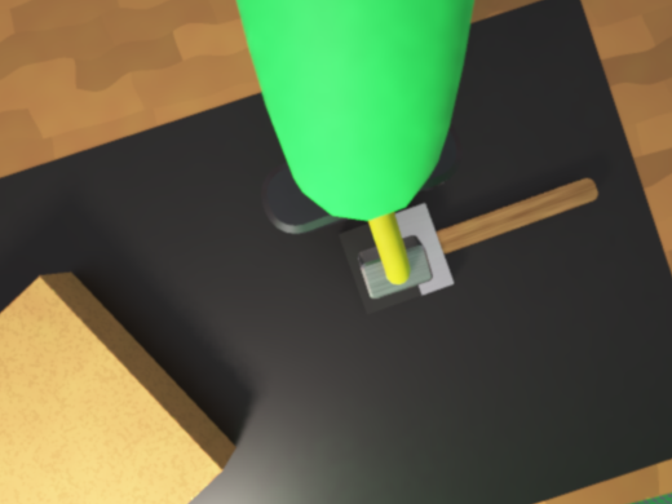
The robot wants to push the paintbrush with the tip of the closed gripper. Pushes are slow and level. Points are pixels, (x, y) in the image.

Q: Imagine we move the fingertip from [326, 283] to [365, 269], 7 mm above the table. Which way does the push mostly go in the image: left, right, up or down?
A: right

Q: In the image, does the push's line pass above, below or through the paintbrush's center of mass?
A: Through it

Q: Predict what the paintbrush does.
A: It slides along with almost no turn.
